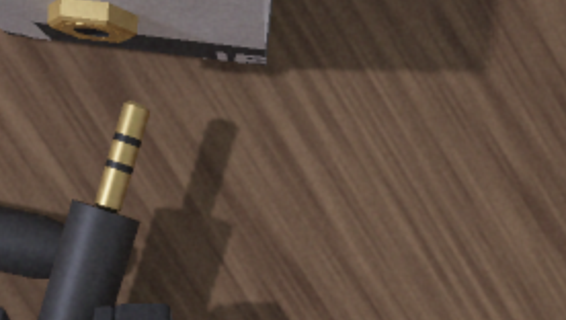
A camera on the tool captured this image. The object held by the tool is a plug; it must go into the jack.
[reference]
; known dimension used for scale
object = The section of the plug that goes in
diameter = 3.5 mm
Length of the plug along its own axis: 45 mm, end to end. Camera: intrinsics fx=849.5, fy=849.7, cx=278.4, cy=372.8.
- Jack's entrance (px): [92, 32]
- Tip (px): [138, 104]
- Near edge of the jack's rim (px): [91, 27]
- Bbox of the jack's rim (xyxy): [73, 26, 110, 36]
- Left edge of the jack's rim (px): [73, 29]
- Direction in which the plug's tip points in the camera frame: [0.31, -0.94, -0.14]
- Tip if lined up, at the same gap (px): [87, 87]
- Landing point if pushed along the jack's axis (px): [142, 53]
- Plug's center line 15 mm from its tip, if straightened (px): [128, 223]
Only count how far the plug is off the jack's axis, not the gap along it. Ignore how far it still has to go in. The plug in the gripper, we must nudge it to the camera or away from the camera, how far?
To the camera, 7.4 mm.
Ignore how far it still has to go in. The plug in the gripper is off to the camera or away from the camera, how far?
Away from the camera, 7.4 mm.
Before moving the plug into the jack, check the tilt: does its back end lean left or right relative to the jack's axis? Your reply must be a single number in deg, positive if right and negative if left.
-11.6
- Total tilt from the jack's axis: 11.9°
